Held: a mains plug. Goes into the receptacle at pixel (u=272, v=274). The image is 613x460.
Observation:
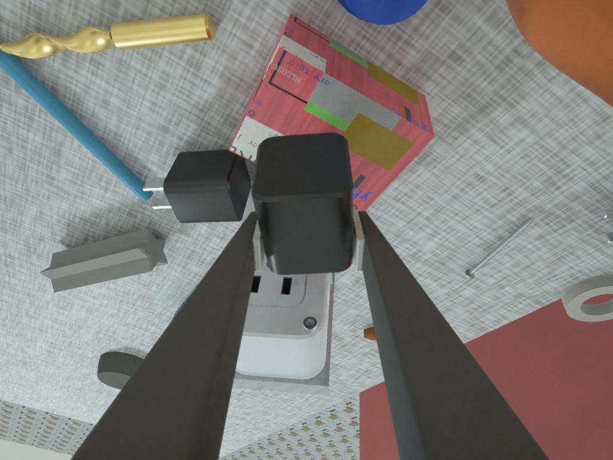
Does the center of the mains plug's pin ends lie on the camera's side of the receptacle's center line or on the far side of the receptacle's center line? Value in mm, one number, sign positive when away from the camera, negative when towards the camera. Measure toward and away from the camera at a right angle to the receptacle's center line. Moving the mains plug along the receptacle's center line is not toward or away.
-4.5

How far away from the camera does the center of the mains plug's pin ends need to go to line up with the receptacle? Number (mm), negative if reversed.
+4.5

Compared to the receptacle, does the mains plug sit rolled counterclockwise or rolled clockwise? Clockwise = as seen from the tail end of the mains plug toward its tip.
counterclockwise

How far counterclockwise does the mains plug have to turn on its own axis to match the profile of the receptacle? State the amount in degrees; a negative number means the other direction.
-5

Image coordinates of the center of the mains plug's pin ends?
(313, 267)

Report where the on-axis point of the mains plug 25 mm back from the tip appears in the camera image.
(308, 221)

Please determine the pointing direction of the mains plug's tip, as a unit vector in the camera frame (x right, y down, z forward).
[0.08, 0.70, 0.71]

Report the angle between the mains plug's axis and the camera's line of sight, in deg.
39

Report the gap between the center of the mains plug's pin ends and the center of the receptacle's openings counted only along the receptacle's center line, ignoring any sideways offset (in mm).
7.5

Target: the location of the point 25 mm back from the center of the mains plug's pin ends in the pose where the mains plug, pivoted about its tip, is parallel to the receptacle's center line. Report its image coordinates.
(311, 222)

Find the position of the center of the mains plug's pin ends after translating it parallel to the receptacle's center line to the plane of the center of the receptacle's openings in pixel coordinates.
(313, 279)
